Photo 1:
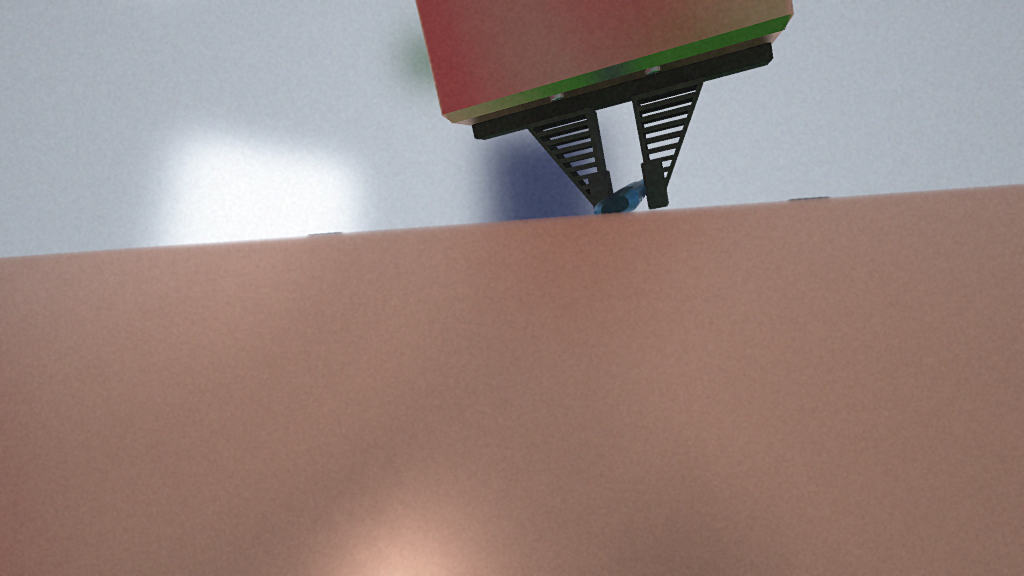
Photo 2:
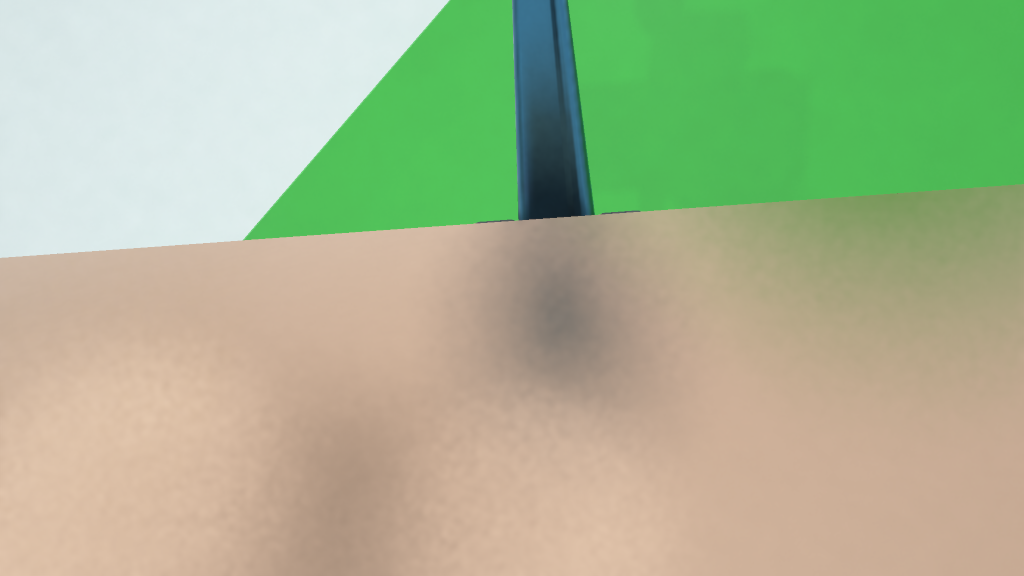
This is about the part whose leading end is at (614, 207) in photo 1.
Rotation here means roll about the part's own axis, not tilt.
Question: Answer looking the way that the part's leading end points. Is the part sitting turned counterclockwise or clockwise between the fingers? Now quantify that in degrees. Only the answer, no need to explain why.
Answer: 19° clockwise
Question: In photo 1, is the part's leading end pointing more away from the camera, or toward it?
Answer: toward
